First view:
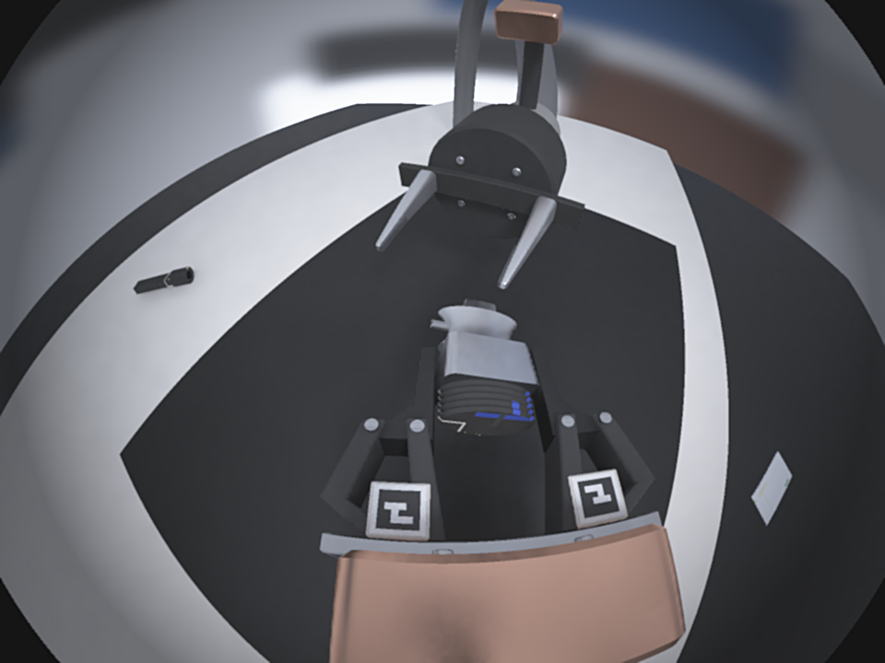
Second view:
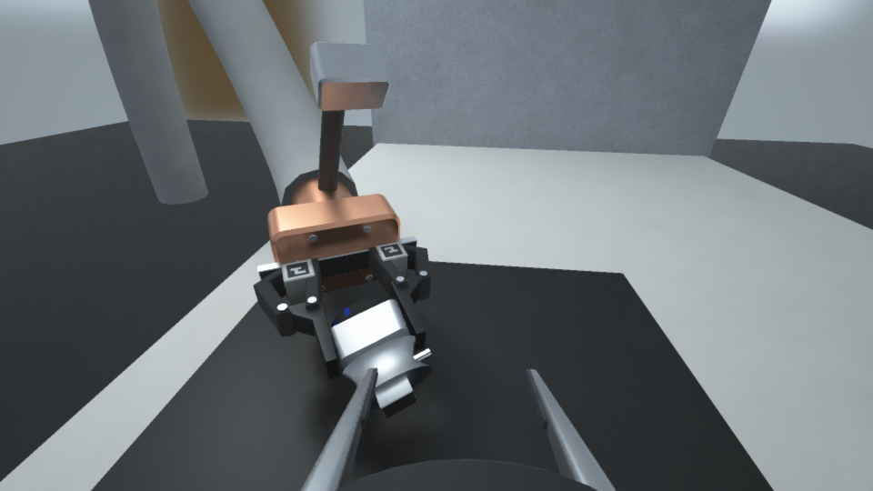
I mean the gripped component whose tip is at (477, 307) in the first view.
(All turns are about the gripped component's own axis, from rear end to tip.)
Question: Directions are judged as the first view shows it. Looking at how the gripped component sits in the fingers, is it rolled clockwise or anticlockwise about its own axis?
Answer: Clockwise
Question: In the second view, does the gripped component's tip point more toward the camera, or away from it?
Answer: Toward
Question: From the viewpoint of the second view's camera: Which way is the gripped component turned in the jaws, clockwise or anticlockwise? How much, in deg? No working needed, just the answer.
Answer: 15° anticlockwise
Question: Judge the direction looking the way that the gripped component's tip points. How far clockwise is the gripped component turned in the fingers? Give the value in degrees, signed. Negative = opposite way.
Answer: 15
